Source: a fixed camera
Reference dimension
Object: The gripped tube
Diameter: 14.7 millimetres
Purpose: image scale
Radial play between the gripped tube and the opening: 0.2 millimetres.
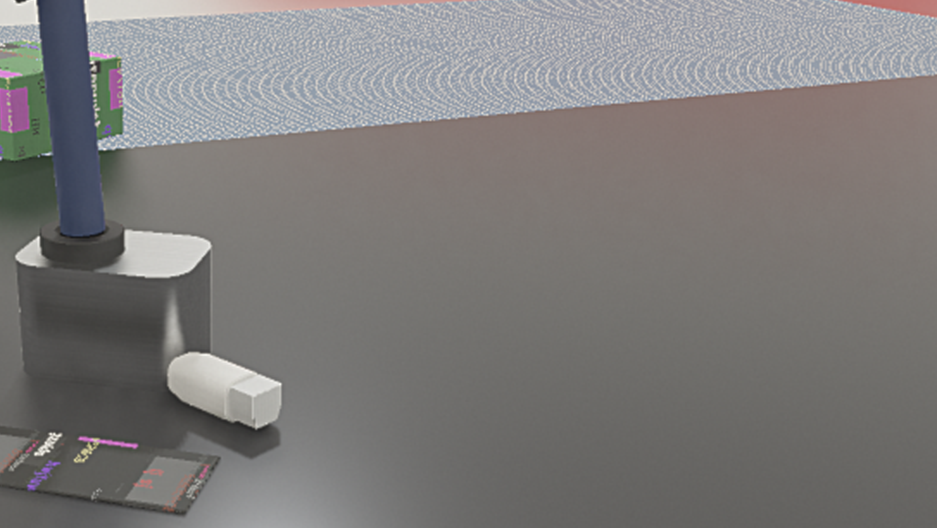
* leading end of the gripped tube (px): [82, 229]
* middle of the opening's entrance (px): [82, 229]
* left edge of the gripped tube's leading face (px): [60, 231]
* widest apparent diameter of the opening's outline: 46 px
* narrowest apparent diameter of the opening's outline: 14 px
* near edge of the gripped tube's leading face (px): [83, 235]
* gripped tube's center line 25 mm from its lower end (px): [75, 154]
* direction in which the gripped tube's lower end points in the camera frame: [0.04, 0.92, 0.40]
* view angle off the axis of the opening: 72.4°
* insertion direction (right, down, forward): [-0.01, 0.92, 0.40]

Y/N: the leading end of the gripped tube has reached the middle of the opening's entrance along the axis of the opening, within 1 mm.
yes
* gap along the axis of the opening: 0.5 mm
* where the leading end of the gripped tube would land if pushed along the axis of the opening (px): [82, 230]

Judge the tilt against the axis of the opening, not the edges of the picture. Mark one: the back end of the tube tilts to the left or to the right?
left

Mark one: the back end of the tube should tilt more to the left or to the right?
right

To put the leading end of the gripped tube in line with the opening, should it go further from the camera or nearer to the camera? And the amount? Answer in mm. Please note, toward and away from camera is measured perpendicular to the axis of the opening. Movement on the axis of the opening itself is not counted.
1.2 mm further

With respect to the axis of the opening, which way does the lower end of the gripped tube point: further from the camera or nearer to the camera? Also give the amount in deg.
0.5° nearer
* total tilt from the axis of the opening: 3.1°
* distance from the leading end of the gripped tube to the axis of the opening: 1.2 mm
